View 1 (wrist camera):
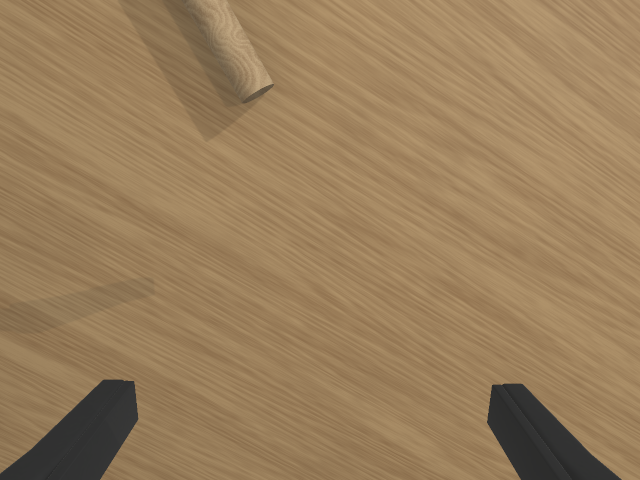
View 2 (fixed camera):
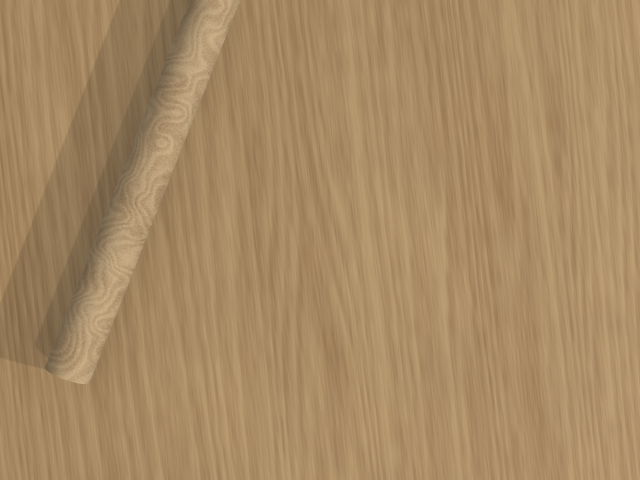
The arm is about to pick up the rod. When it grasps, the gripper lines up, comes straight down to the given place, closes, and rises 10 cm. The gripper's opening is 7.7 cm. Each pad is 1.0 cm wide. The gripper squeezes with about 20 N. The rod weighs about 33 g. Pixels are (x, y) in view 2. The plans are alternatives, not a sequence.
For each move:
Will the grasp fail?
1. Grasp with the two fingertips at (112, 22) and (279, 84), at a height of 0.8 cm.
No.
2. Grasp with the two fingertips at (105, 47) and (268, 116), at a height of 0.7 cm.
No.
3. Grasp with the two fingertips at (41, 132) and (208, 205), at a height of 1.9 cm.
Yes.
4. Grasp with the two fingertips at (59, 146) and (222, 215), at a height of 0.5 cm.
No.
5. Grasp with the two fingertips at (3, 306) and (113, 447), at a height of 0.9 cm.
Yes.
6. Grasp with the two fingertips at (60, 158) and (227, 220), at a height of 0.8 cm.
No.
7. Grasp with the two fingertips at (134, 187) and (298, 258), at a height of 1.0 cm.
Yes.
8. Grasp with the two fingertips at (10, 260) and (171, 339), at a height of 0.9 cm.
No.
